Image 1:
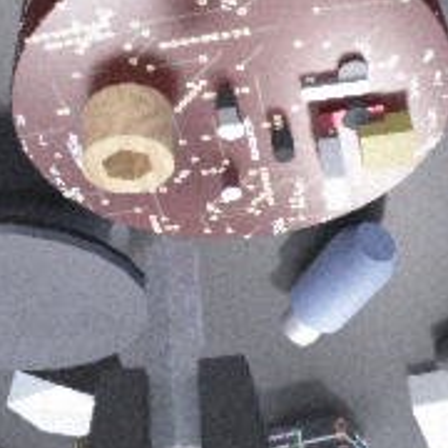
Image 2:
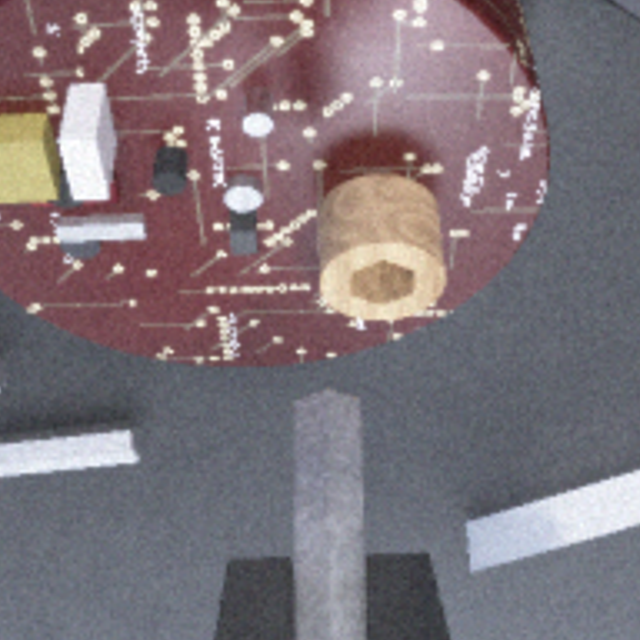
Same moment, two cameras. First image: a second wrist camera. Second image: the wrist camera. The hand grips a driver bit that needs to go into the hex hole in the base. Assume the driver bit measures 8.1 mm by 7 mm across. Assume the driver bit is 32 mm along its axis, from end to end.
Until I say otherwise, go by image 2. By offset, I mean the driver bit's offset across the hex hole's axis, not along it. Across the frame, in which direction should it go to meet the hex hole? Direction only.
right
